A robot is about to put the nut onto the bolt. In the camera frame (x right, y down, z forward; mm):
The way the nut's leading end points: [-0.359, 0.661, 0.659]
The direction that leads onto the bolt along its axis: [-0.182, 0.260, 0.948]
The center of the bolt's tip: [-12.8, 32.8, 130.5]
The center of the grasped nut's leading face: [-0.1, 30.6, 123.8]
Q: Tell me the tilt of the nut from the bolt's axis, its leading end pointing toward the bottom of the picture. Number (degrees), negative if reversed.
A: 28
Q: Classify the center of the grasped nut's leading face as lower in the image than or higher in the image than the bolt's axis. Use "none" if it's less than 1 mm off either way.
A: none
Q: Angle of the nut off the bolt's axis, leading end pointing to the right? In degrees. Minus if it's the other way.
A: -12
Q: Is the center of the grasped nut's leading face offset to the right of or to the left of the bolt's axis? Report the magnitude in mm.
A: 11 mm right
